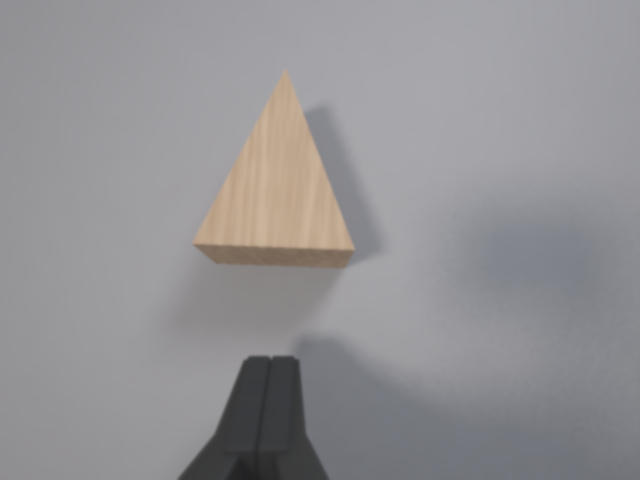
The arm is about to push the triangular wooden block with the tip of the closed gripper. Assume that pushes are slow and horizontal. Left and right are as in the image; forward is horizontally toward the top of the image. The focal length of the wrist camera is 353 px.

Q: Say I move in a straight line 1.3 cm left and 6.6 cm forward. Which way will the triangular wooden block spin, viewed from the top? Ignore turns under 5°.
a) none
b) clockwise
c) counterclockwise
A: b
